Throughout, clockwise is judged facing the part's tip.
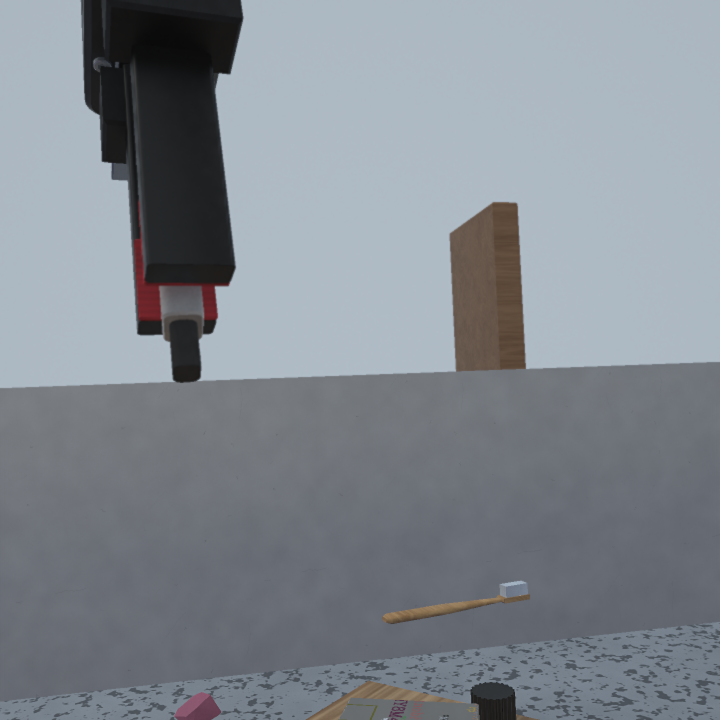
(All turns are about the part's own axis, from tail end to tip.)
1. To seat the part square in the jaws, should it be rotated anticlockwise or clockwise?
clockwise
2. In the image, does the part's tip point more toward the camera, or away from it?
toward
